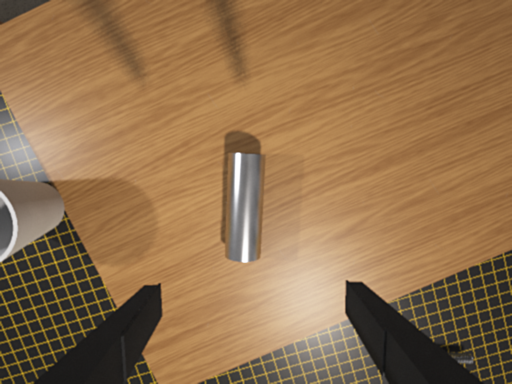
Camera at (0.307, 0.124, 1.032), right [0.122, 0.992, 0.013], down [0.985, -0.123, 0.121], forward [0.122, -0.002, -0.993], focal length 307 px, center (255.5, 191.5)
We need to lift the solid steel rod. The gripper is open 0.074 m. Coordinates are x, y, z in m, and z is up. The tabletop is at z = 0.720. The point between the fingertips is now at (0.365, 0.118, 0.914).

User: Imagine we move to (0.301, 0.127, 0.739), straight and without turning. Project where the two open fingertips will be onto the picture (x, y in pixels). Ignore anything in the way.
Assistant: (214, 147) and (293, 146)

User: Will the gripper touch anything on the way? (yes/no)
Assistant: no

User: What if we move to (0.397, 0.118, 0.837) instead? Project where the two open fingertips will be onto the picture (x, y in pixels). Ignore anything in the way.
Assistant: (203, 291) and (314, 289)

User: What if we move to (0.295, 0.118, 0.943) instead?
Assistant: (92, 114) and (354, 112)

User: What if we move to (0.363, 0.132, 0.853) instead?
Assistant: (213, 246) and (336, 244)

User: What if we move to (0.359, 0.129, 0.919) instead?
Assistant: (183, 289) and (375, 286)

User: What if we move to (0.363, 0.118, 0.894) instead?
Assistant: (173, 276) and (332, 273)

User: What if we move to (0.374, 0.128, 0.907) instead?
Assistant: (194, 309) and (365, 306)

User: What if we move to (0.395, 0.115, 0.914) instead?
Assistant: (165, 368) and (342, 365)
